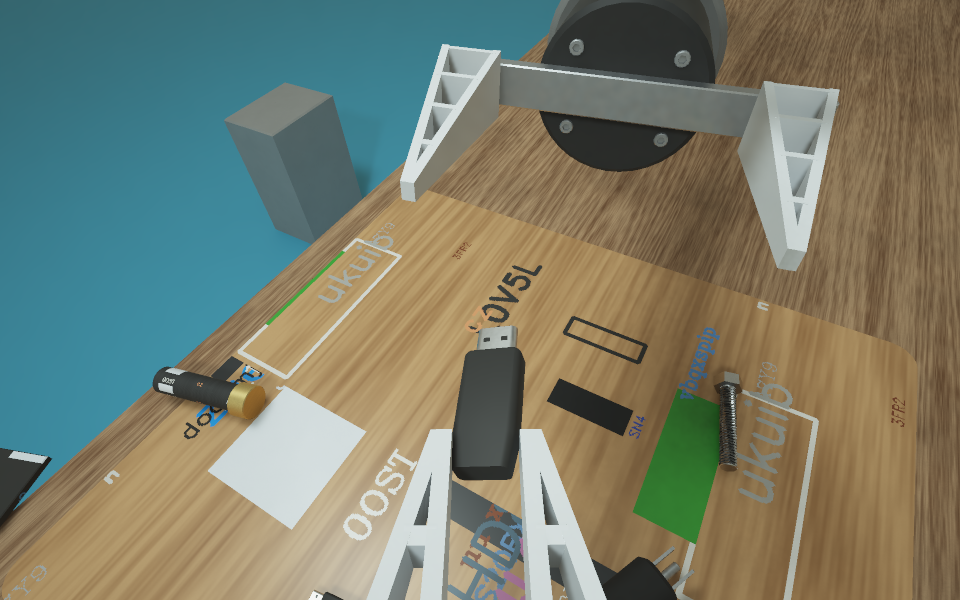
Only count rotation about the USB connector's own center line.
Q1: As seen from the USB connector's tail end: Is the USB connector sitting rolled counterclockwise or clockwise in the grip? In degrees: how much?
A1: counterclockwise, 16 degrees
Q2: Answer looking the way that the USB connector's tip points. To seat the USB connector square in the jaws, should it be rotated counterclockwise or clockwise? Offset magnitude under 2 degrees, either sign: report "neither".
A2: clockwise
